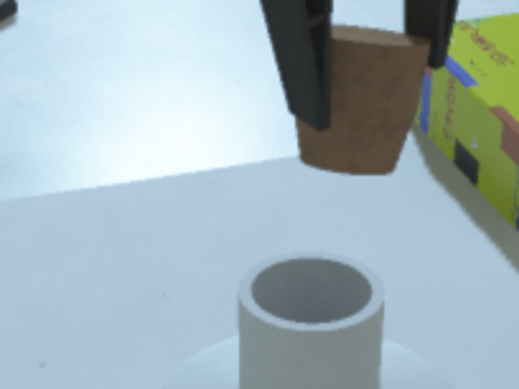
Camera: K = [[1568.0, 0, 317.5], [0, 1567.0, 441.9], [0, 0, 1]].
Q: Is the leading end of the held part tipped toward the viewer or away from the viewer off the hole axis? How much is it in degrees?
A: toward, 17.0°

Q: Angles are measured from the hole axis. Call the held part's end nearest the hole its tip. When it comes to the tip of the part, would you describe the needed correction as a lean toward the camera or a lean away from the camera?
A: Away

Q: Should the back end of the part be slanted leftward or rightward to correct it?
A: It should be slanted leftward.

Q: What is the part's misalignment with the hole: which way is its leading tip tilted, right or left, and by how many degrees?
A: Left, 4.8 degrees
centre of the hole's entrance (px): (311, 289)
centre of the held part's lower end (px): (347, 164)
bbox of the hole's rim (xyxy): [250, 257, 372, 323]
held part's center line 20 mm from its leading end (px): (359, 56)
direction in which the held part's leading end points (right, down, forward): [-0.11, 0.93, 0.36]
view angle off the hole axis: 57.4°
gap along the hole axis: 27.1 mm
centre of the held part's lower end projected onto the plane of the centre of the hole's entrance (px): (342, 287)
